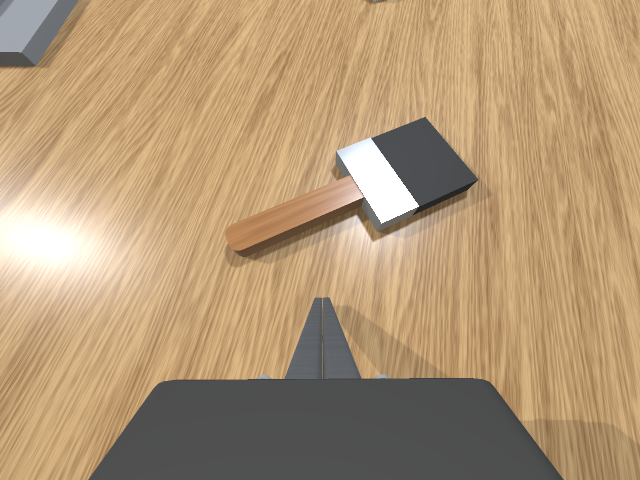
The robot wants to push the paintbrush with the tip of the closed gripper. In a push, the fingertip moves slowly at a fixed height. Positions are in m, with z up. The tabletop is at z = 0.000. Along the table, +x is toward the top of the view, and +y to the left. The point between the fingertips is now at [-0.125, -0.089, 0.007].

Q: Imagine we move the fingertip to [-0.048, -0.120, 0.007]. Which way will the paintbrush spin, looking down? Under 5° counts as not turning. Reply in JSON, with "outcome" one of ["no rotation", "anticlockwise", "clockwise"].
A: {"outcome": "no rotation"}

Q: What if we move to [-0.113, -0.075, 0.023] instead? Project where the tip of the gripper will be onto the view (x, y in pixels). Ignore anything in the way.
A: [294, 273]
